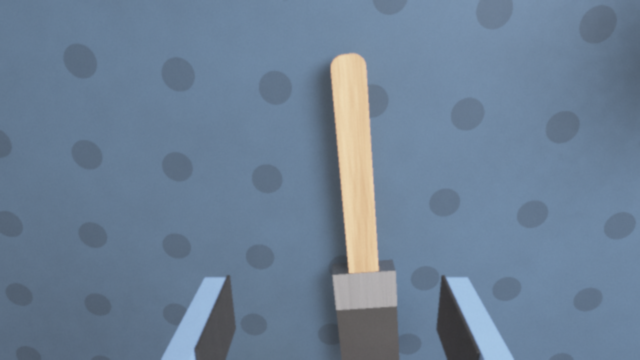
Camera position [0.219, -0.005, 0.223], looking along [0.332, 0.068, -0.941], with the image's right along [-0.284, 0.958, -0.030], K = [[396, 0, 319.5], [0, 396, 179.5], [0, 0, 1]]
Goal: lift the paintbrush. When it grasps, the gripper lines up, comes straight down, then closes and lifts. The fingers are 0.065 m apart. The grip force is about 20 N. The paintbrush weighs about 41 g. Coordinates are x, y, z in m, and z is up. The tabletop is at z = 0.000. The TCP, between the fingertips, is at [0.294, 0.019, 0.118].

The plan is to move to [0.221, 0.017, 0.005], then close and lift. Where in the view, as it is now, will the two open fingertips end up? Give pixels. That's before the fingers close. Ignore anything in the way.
[309, 56] and [434, 54]

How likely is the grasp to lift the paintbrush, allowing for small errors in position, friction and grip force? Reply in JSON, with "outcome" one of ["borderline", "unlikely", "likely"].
{"outcome": "likely"}
